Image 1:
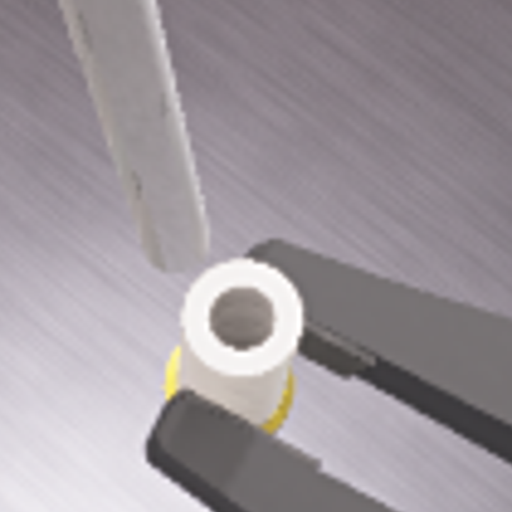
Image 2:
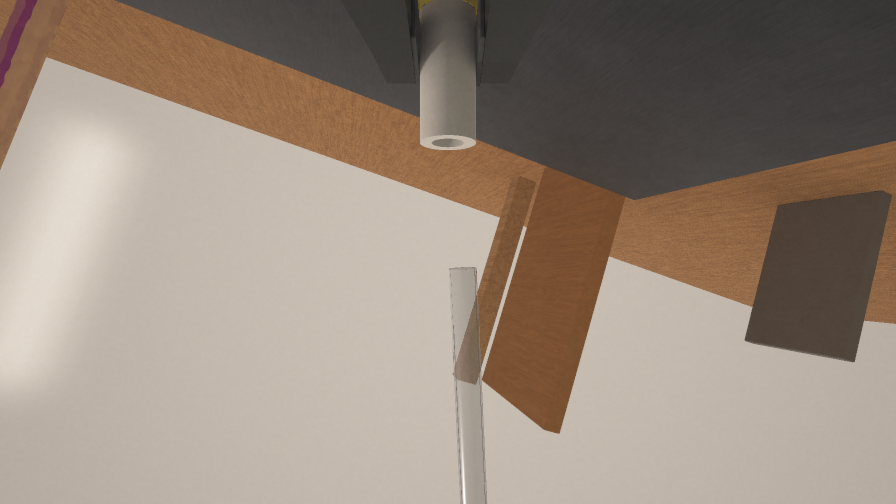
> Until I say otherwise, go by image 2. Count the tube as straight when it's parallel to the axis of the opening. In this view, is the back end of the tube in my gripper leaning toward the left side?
No
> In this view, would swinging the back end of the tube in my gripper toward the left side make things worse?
No
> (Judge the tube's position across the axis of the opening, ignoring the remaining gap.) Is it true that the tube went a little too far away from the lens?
Yes
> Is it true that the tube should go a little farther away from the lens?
No
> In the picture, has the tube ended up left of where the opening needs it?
No
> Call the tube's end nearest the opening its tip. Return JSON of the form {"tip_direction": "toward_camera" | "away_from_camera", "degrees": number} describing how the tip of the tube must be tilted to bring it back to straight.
{"tip_direction": "away_from_camera", "degrees": 5}
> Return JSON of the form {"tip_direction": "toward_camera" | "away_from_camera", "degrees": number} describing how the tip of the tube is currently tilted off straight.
{"tip_direction": "toward_camera", "degrees": 5}
